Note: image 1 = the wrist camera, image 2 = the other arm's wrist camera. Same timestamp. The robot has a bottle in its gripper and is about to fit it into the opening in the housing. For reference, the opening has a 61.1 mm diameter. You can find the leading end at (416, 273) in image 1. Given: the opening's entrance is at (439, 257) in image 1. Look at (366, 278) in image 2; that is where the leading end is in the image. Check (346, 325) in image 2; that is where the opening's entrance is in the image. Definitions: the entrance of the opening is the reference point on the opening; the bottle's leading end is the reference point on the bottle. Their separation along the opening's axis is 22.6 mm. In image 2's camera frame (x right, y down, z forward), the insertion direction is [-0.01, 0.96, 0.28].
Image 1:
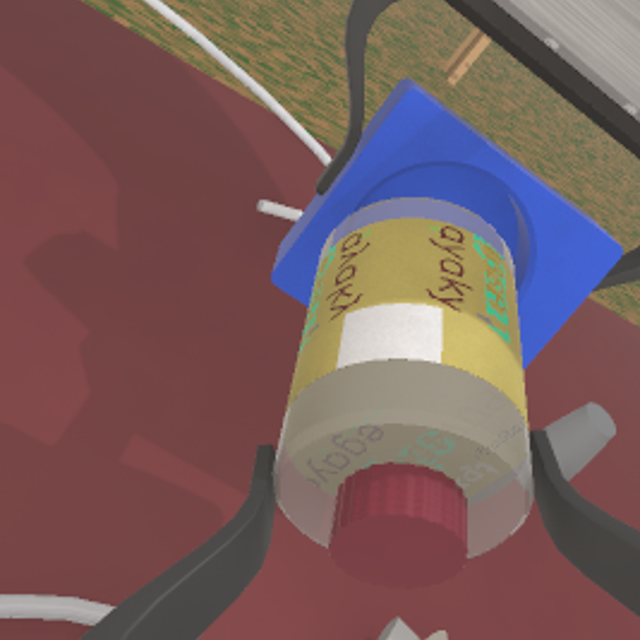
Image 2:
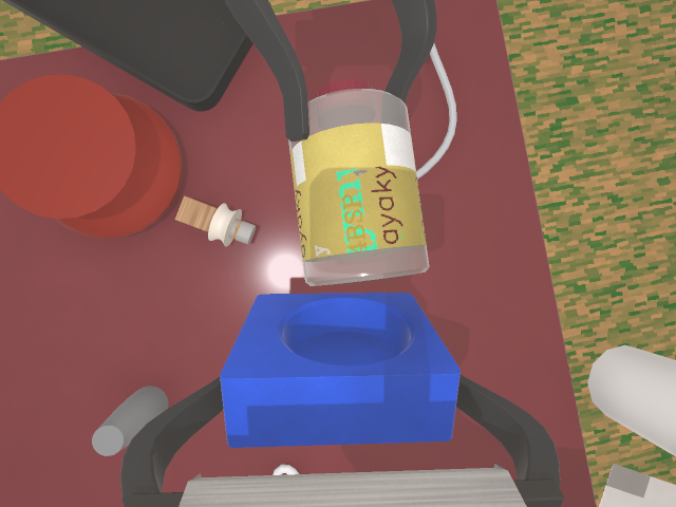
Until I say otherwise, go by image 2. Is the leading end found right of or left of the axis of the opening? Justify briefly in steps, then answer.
Leading end at (366, 278), opening at (346, 325)
Gap along the axis ≈ 22.6 mm
Pushed straight in, it lands at (365, 321)
Its miss has a component of 19.0 px right
Scale that way ≈ 2.06 px/mm
Offset = 19.0 / 2.06 = 9.2 mm
Final answer: right
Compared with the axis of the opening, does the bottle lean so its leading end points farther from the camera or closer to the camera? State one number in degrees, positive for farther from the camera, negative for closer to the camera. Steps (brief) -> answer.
If it were straight, the bottle would be seen about 70° from end-on
It's seen about 88° from end-on
Its rear end leans 88 - 70 = 18° farther from the camera, so its leading end points closer to the camera
Final answer: -18
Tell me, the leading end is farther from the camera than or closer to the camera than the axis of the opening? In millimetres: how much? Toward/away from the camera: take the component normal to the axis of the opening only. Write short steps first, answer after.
Image 2: leading end at (366, 278), opening at (346, 325)
Image 1: leading end at (416, 273), opening at (439, 257)
Let g be the gap along the axis, d the offset away from image 2's camera, and s the offset to the right in image 2
s ≈ 9.2 mm
In image 2 it looks 21.7 mm out along the axis: 0.88 g + 0.47 d - 0.02 s = 21.7
In image 1 it looks -8.0 mm across the axis (right is positive): -0.87 d - 0.49 s = -8.0
Solving: g = 22.7 mm, d = 4.0 mm
Final answer: 4.0 mm farther
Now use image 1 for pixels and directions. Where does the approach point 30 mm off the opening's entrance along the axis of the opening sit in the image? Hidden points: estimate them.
(450, 292)
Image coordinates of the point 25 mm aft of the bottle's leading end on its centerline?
(412, 332)
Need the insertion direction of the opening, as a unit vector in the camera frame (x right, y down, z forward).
[-0.07, -0.32, 0.94]
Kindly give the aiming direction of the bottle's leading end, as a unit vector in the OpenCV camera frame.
[0.05, -0.62, 0.78]
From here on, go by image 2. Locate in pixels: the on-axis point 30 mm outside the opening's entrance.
(347, 266)
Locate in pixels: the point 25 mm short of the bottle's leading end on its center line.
(360, 226)
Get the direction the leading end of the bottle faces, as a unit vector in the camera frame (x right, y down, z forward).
[0.12, 0.99, -0.06]
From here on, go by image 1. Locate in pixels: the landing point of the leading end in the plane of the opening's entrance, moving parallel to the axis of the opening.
(411, 248)
